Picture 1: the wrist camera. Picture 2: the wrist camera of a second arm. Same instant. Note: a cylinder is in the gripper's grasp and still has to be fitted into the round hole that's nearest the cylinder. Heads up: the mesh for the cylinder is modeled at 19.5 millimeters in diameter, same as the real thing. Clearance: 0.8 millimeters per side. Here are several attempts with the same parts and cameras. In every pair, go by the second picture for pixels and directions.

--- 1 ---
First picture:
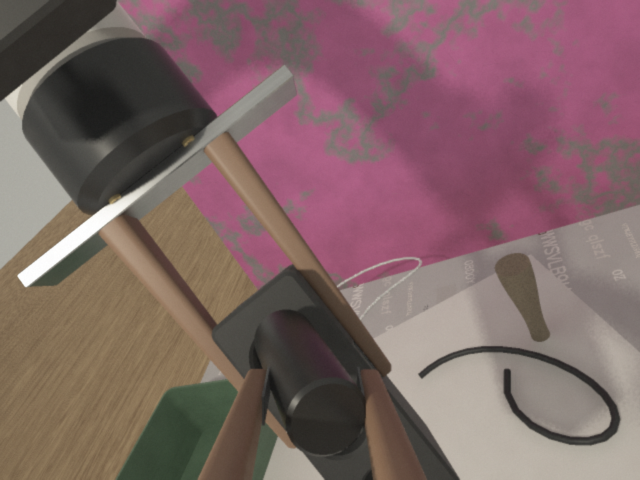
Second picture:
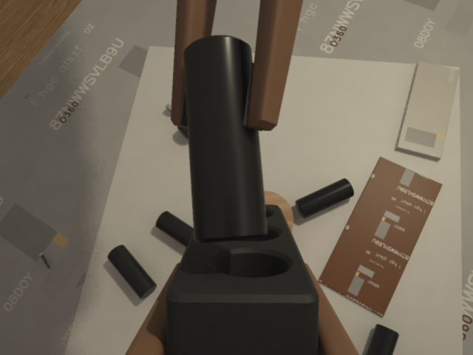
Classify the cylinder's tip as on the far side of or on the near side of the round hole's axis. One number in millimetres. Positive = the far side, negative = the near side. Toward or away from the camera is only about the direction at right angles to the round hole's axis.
-6.0

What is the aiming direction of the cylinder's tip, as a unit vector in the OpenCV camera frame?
[0.08, 0.99, -0.15]

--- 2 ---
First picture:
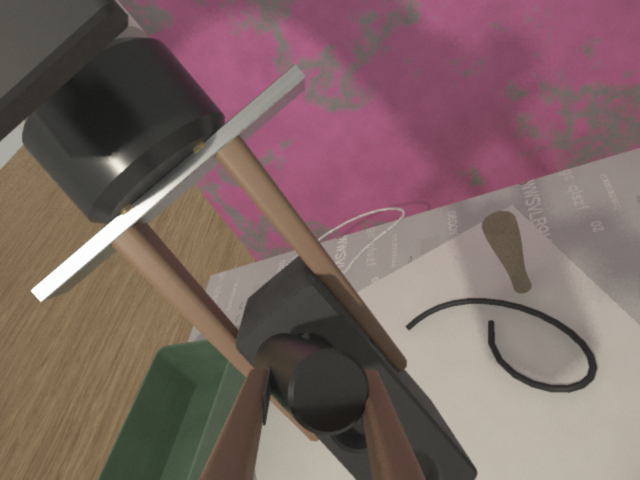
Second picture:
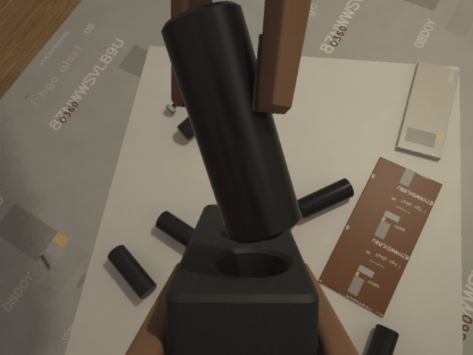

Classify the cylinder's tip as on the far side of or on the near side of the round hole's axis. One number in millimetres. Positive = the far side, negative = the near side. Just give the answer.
-8.7

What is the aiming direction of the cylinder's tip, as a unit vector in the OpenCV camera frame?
[0.29, 0.94, 0.18]
